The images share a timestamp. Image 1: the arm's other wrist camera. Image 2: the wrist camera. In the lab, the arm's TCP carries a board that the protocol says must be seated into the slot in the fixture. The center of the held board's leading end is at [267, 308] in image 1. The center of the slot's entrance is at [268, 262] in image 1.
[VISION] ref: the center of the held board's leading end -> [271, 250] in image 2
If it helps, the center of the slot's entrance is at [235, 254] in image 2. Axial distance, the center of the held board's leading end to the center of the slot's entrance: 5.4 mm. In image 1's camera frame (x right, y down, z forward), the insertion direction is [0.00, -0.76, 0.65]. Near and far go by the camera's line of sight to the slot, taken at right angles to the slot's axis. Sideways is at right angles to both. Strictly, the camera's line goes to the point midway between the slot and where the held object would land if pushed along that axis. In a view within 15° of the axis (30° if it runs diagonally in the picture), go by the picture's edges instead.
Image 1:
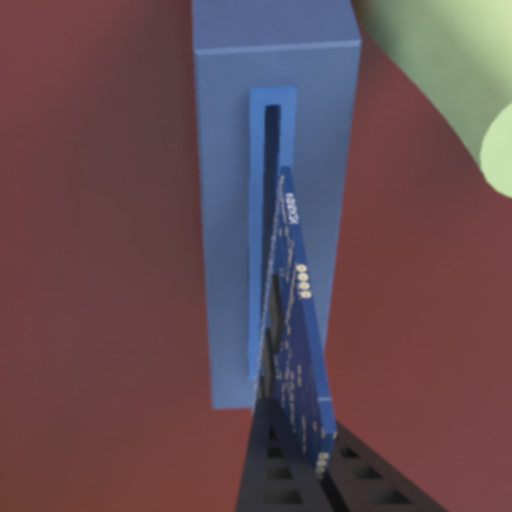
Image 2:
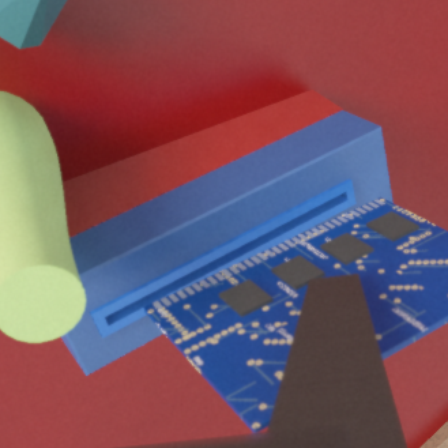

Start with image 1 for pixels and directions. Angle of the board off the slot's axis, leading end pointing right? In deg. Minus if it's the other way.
-1
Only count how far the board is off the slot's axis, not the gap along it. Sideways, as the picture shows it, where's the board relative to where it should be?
Too far left
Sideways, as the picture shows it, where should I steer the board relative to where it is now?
Further right
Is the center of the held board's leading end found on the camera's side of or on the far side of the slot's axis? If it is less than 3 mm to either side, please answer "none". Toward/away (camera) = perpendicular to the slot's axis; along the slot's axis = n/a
far side
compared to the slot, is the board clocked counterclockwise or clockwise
clockwise
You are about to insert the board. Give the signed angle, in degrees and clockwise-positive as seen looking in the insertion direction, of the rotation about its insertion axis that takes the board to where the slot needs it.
-3°
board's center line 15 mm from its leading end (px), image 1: [274, 368]
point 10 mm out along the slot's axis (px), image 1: [272, 299]
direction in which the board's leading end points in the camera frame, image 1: [-0.02, -0.76, 0.65]
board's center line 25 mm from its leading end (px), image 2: [327, 290]
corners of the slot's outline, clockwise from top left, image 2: [106, 316], [345, 192], [346, 200], [110, 325]
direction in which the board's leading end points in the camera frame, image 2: [-0.56, -0.39, 0.73]
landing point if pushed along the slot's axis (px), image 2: [260, 242]
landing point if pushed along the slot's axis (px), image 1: [265, 288]
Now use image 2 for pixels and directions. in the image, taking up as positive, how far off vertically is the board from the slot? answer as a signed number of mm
+6.3 mm
